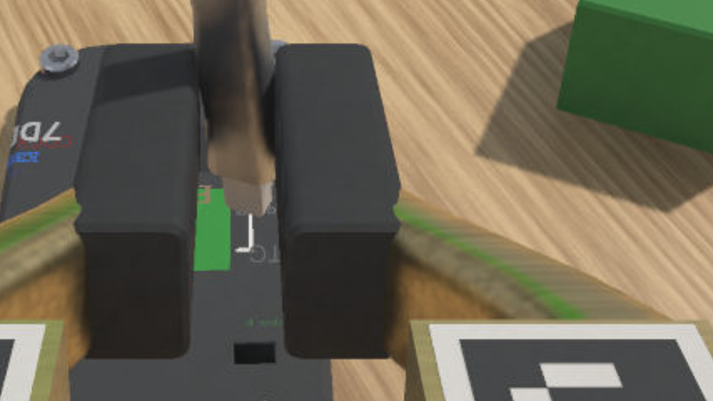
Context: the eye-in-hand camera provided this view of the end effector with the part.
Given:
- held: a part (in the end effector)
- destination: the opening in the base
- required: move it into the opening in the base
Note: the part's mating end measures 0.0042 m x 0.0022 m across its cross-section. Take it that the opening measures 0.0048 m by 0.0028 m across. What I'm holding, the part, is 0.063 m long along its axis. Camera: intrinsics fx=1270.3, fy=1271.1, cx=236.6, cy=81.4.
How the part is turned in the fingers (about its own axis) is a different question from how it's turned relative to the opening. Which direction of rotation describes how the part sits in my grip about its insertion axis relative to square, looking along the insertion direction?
Clockwise

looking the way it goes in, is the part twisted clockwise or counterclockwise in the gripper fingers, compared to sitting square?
clockwise

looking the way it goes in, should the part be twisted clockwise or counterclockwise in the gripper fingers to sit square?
counterclockwise

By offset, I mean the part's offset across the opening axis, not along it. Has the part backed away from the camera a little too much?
No

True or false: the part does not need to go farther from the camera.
False

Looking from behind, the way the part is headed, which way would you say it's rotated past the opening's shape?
Clockwise.

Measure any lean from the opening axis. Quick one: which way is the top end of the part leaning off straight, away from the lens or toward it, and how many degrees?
Away from the lens, 4°

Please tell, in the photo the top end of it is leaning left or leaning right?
left

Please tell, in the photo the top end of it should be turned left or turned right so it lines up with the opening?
right

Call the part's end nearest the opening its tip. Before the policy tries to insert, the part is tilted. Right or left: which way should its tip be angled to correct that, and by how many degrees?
Left, 3 degrees
